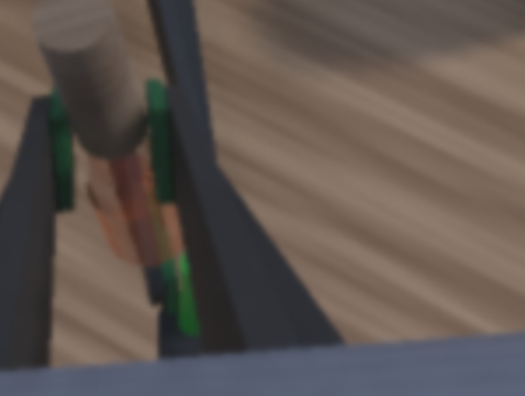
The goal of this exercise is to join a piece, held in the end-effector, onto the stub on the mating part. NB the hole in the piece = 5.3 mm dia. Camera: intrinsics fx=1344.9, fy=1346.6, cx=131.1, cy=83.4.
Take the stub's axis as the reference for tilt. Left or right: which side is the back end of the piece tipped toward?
Left

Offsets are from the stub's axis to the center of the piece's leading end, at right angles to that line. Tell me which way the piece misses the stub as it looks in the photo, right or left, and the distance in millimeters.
Left, 7.5 millimeters

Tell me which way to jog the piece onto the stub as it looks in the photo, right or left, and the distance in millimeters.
Right, 7.5 millimeters

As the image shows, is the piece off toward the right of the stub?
No
